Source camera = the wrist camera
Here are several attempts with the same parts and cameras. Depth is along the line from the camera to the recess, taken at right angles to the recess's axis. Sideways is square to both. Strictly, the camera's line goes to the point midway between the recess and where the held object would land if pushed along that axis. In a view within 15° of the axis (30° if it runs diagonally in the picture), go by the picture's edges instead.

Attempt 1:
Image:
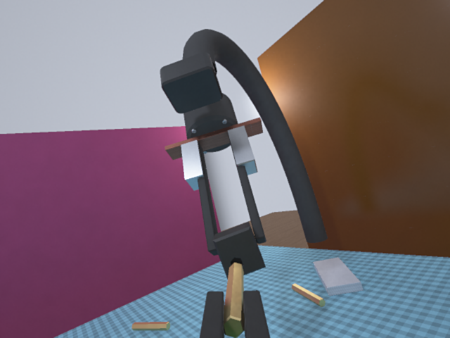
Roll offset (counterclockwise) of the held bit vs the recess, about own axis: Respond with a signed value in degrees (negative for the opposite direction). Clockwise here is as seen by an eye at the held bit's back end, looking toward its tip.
-5
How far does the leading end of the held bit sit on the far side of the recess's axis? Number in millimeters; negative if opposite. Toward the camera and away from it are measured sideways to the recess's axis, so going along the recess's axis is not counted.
-7
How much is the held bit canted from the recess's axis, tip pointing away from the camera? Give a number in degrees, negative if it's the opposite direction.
0
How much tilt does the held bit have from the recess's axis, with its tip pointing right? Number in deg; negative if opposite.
+2
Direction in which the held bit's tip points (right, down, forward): [0.07, 0.03, 1.00]

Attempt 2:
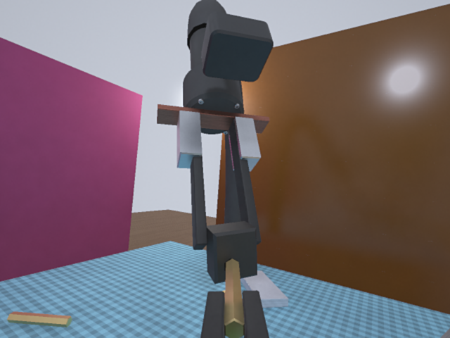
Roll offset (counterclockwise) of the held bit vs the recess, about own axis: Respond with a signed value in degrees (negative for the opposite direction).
0
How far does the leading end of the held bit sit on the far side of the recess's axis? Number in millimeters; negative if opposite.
-1
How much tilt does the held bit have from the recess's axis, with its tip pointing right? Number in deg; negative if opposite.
+16
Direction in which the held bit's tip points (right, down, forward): [0.02, -0.03, 1.00]

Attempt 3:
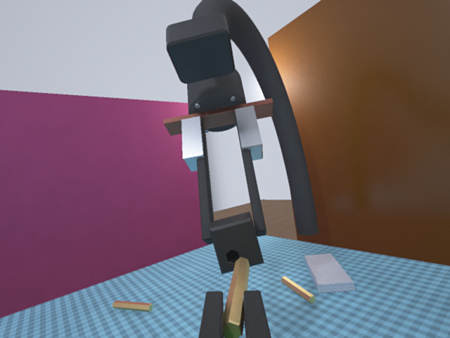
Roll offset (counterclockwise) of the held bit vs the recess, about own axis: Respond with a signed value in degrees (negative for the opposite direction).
-1
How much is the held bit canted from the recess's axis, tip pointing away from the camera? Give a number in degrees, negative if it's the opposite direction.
-1
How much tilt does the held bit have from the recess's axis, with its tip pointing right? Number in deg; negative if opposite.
+8
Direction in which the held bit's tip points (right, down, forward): [0.15, -0.06, 0.99]
